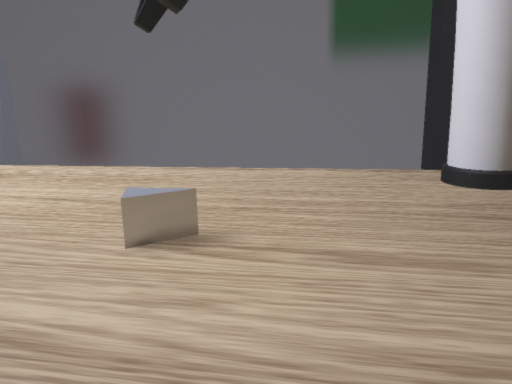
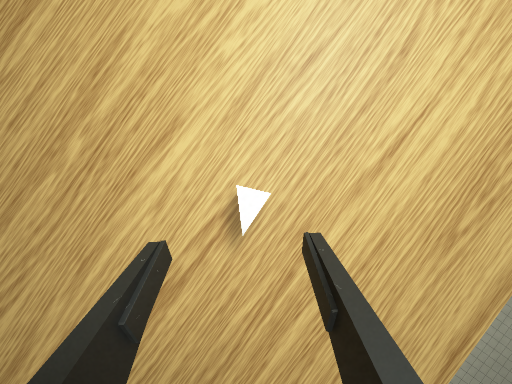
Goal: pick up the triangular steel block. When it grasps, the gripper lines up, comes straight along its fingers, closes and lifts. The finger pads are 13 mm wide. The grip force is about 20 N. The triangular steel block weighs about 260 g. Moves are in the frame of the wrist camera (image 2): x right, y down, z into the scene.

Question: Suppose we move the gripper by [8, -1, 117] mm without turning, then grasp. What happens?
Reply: It slips out of the fingers as they lift.

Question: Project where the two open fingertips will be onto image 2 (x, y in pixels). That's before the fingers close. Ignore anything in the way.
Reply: [224, 216] and [284, 213]
